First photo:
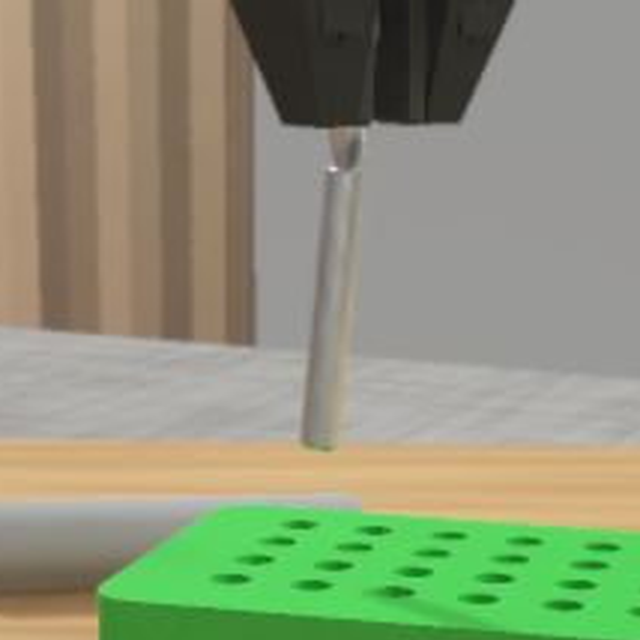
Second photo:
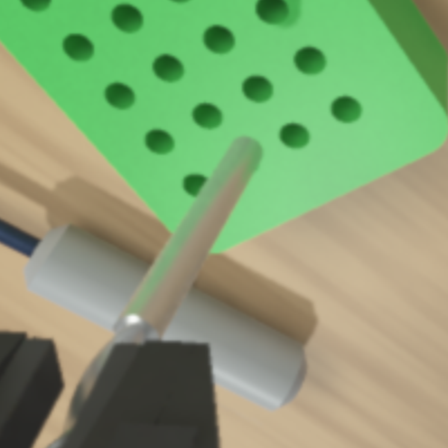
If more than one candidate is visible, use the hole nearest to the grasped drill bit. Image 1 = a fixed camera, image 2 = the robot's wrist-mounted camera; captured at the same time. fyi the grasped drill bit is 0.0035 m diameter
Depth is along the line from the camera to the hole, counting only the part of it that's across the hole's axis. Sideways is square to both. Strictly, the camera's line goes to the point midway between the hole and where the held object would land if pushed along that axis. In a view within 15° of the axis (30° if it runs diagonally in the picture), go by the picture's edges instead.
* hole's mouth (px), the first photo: x=333, y=565
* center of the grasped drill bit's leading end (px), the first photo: x=318, y=448
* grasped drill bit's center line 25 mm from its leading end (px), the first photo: x=347, y=156
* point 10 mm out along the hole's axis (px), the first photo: x=334, y=455
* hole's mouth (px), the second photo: x=257, y=89
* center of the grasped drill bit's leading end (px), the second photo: x=248, y=148
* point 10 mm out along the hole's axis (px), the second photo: x=234, y=140
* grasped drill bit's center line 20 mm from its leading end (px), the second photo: x=159, y=296
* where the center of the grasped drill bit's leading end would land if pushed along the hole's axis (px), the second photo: x=271, y=92
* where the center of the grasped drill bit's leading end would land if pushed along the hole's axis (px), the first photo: x=317, y=567
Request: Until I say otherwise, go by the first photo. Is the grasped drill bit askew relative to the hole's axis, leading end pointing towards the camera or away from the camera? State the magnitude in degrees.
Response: towards, 3°
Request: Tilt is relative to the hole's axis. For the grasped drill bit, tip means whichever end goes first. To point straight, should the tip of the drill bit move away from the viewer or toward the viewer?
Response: away
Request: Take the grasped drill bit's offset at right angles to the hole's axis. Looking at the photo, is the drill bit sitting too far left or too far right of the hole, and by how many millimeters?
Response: Too far left, 1 mm
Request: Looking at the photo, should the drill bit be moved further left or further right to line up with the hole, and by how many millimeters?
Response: Further right, 1 mm
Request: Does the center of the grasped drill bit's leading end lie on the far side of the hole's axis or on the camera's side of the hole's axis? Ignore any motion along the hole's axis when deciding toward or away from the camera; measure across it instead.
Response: camera's side
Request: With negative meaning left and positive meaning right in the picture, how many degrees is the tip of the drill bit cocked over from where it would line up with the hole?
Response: -5°
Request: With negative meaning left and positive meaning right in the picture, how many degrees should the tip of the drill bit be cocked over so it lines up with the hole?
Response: 5°
